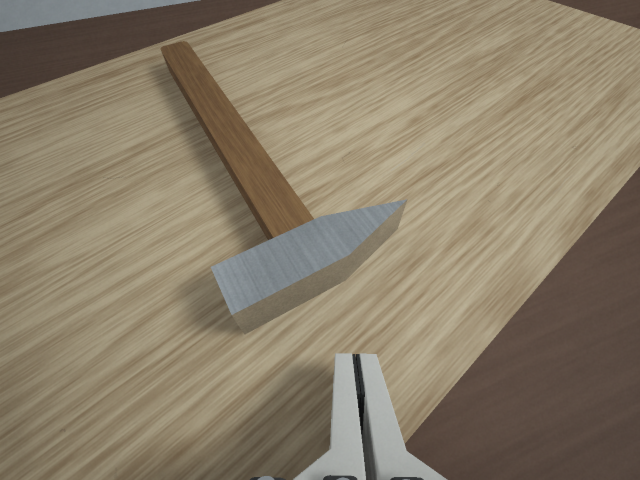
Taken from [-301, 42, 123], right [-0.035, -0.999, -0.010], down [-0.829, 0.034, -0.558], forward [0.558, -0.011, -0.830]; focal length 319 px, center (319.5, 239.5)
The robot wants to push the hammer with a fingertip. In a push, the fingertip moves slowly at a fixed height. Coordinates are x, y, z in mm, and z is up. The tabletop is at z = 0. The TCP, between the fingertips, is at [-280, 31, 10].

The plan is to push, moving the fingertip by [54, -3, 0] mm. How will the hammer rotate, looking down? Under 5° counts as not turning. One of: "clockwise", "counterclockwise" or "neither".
counterclockwise
